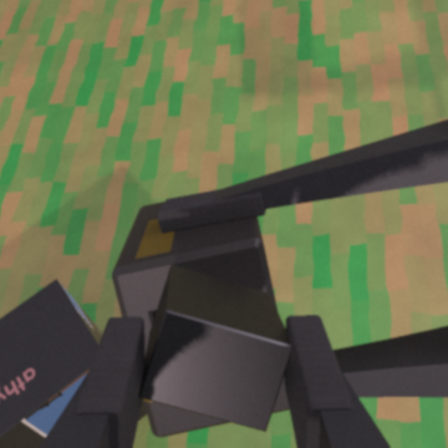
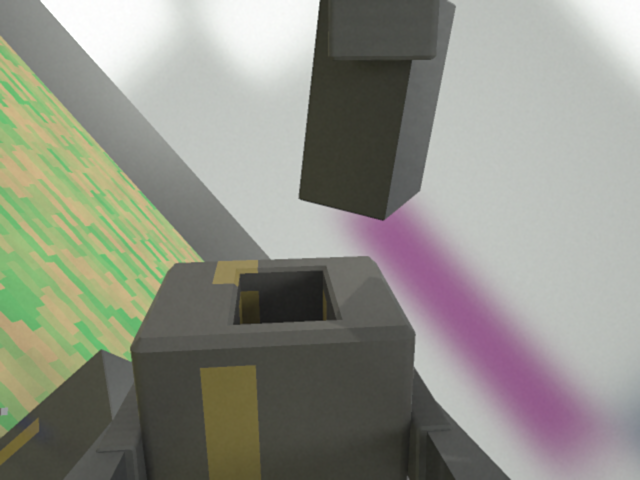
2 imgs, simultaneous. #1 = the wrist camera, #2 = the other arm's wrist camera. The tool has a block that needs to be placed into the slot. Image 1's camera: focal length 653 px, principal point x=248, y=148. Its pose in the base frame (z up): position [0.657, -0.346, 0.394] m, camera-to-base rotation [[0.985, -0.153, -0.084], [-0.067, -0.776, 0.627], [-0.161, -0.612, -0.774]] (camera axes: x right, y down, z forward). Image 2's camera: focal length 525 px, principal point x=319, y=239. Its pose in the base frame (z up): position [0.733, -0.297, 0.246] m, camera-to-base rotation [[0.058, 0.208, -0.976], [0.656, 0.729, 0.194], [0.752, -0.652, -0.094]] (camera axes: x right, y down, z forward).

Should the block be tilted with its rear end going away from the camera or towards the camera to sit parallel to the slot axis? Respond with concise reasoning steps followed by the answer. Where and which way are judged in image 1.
Tip at x=209, y=312
30 mm back along its center line: x=215, y=357
If it were straight, that would be at x=208, y=376
The difference has a component of 18.0 px towards the camera
At about 4.71 px/mm, that's 18.0 / 4.71 = 3.8 mm
Its rear end leans asin(3.8 / 30) = 7° that way, so its tip points away from the camera
So: away
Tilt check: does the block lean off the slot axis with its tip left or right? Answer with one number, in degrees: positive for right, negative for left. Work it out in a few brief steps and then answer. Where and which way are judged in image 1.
Tip at x=209, y=312
30 mm back along its center line: x=215, y=357
If it were straight, that would be at x=208, y=376
The difference has a component of 6.1 px right
At about 5.09 px/mm, that's 6.1 / 5.09 = 1.2 mm
Its rear end leans asin(1.2 / 30) = 2° that way, so its tip points left
So: -2
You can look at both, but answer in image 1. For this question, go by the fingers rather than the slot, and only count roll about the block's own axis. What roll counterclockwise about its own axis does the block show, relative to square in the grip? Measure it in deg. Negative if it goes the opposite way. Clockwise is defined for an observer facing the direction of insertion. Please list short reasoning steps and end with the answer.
Across its tip, its midline runs from x=160, y=297 to x=258, y=326
Square in the fingers, that would run from x=158, y=313 to x=261, y=310
So it's rolled about 17° clockwise
So: -17
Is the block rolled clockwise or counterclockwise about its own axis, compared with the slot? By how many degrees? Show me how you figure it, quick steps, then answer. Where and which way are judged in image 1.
Across its tip, its midline runs from x=160, y=297 to x=258, y=326
Matched to the slot, that would run from x=159, y=324 to x=259, y=300
So it's rolled about 30° clockwise
So: clockwise, 30 deg
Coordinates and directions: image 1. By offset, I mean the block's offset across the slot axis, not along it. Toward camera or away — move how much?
17.1 mm away from the camera.
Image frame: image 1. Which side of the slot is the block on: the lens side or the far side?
the lens side
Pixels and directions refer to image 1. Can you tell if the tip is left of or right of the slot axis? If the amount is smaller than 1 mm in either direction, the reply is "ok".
ok
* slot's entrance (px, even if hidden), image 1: x=209, y=336
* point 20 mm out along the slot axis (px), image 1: x=208, y=373
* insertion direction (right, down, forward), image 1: [-0.05, -0.18, 0.98]
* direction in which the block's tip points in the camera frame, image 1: [-0.09, -0.05, 0.99]
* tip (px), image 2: x=363, y=196
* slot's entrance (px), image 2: x=283, y=291
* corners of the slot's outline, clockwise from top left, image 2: x=239, y=269, x=322, y=266, x=337, y=318, x=232, y=322
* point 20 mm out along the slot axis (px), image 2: x=280, y=202
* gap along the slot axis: 21.8 mm
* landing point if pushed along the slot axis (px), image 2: x=361, y=295
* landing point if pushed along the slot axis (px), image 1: x=210, y=278
